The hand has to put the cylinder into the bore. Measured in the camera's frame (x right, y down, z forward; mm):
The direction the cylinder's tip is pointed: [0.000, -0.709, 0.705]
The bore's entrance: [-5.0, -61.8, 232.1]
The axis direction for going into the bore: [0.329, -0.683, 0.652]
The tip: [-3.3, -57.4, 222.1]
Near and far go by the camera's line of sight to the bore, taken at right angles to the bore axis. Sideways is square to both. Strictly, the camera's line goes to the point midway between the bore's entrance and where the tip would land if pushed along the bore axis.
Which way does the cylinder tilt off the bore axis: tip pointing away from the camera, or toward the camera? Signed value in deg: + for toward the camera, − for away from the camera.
-10.8

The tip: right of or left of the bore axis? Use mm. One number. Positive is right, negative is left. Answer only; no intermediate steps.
+2.2

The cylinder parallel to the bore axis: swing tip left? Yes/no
No

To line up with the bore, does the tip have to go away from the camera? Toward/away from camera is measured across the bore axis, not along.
Yes
